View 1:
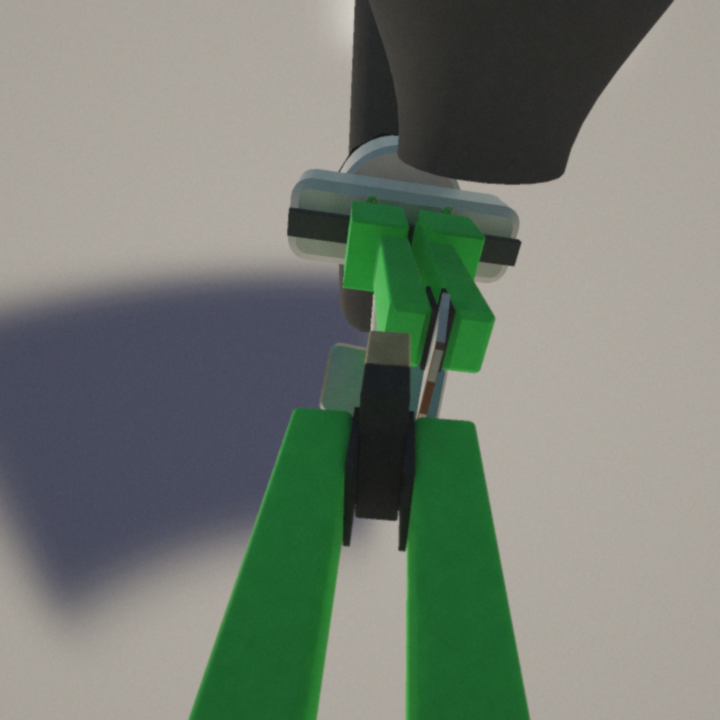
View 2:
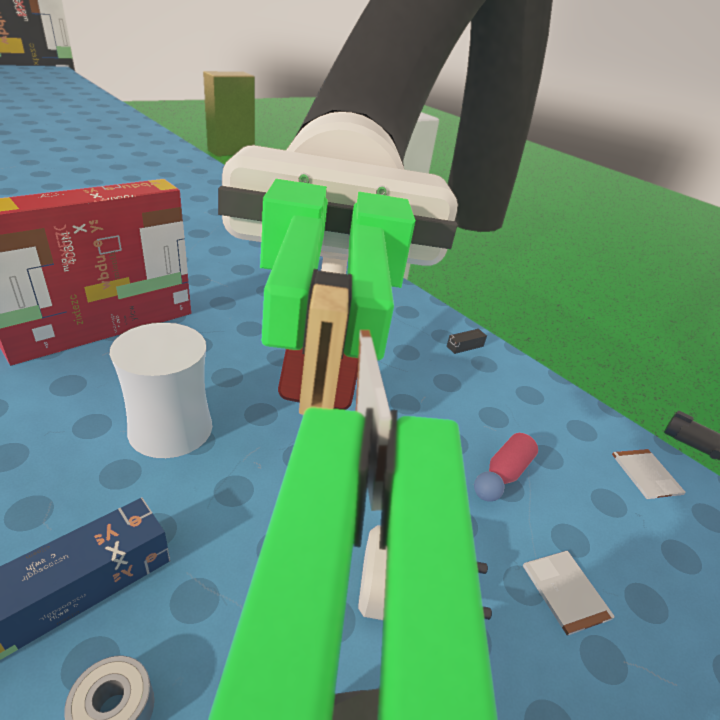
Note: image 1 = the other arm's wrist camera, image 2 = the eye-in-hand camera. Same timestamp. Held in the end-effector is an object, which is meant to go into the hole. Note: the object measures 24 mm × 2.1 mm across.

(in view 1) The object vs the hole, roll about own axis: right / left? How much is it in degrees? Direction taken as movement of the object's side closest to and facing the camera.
right, 6 deg
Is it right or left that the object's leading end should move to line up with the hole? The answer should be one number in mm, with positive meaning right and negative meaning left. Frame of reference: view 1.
-10
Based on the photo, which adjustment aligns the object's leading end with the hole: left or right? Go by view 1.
left
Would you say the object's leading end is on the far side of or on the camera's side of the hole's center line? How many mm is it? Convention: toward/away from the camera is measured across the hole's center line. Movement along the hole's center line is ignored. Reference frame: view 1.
far side, 2 mm
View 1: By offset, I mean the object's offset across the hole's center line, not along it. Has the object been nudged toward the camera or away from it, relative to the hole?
Away from it
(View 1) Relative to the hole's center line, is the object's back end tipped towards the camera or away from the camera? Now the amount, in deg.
towards, 1 deg
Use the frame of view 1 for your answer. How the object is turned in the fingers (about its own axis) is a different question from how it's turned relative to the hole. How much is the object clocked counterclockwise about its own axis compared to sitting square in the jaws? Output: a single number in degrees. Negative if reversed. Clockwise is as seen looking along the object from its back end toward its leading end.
0
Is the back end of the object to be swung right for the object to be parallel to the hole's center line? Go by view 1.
no
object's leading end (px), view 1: [428, 393]
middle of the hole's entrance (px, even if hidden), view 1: [385, 392]
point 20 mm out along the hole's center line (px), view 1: [388, 350]
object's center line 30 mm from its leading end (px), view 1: [436, 334]
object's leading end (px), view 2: [361, 373]
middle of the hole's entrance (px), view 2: [321, 366]
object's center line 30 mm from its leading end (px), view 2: [379, 461]
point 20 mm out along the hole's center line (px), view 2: [315, 416]
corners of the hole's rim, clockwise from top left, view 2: [321, 320], [333, 322], [321, 407], [310, 406]
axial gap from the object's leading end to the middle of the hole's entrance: 3 mm
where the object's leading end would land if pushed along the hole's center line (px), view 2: [361, 367]
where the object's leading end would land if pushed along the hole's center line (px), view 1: [428, 400]
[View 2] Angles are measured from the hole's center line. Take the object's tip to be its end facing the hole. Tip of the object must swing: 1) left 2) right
2
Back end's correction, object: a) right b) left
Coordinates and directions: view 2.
b
